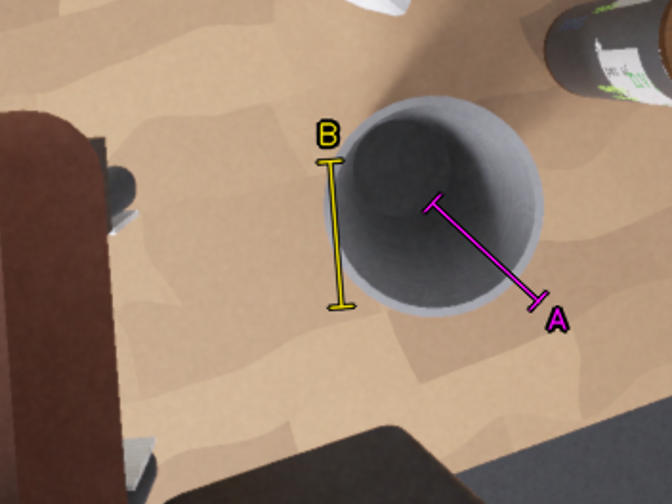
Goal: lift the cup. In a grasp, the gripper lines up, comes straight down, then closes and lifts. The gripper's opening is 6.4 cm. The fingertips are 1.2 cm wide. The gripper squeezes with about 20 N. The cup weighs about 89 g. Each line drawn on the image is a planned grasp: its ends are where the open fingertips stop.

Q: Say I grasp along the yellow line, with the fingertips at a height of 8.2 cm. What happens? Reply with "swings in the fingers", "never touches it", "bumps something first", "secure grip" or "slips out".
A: bumps something first
